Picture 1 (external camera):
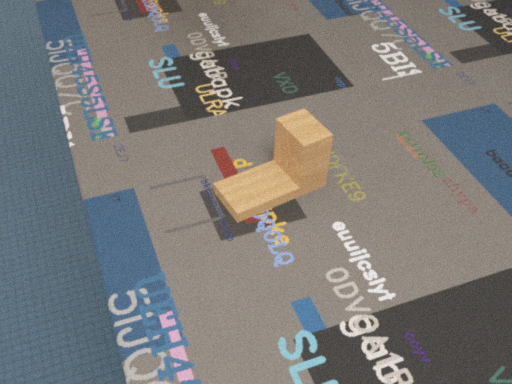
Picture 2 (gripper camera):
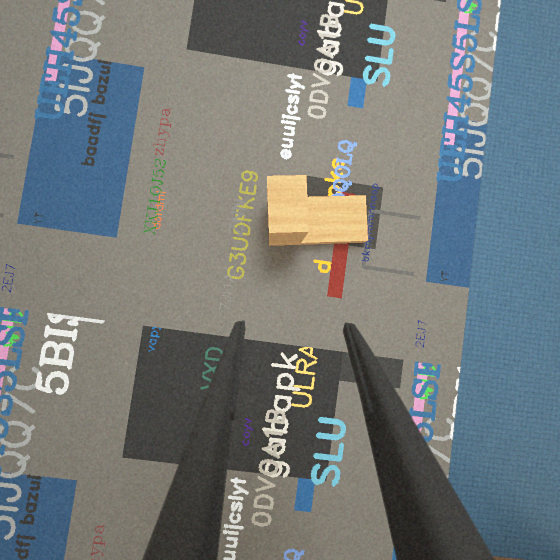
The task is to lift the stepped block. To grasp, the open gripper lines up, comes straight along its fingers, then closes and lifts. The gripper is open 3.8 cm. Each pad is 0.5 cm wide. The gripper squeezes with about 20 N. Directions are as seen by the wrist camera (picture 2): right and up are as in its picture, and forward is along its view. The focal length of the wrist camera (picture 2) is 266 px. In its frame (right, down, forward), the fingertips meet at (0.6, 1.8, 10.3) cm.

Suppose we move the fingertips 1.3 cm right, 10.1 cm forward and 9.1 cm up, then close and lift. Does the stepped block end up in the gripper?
No
